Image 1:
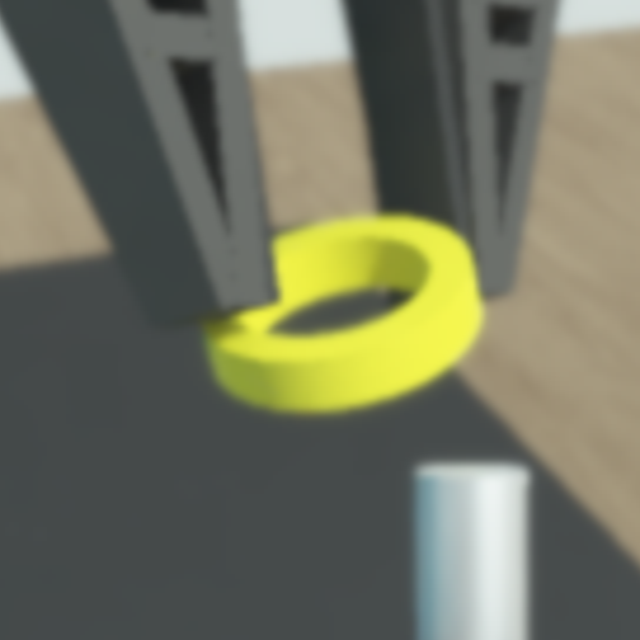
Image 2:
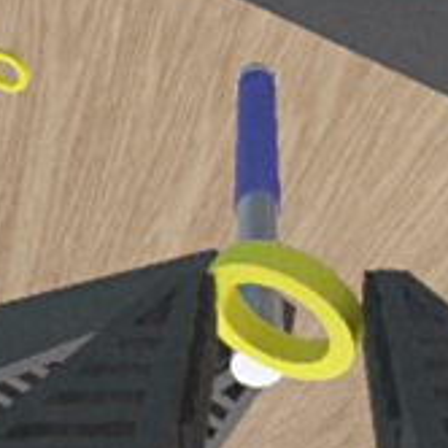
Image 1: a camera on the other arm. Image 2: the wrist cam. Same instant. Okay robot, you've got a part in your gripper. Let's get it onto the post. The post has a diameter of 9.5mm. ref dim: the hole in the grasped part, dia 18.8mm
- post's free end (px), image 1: (471, 471)
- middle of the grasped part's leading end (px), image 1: (346, 336)
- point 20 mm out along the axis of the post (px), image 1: (470, 228)
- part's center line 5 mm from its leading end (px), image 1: (335, 290)
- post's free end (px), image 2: (258, 366)
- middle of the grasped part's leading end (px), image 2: (289, 299)
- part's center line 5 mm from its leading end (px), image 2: (276, 322)
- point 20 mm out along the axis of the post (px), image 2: (258, 447)
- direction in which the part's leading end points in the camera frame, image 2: [0.40, -0.73, 0.56]
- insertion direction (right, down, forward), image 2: [-0.04, -0.62, 0.79]
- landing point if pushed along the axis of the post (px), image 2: (287, 260)
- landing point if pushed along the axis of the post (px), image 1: (349, 447)

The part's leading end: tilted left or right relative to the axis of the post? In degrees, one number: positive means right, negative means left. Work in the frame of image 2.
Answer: 26.0

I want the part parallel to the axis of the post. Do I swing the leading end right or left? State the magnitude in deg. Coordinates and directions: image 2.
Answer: left, 26.0°

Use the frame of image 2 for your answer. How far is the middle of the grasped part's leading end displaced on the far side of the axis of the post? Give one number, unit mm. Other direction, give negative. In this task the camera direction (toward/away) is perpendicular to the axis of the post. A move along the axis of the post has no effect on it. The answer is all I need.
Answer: -23

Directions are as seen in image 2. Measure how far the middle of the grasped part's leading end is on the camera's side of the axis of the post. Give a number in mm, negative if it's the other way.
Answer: 23

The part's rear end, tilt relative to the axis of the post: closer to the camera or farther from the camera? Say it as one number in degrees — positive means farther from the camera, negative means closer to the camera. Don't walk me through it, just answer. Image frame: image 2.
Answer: 14.7

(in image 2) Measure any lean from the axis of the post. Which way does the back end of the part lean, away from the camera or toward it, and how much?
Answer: Away from the camera, 14.7 degrees.

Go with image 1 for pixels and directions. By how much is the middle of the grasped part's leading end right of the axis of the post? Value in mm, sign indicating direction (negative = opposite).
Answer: -11

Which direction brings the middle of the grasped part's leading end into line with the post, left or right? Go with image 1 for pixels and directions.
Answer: right

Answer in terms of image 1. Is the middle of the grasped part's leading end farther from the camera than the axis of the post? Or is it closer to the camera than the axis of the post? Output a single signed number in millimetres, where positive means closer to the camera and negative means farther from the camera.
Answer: -21
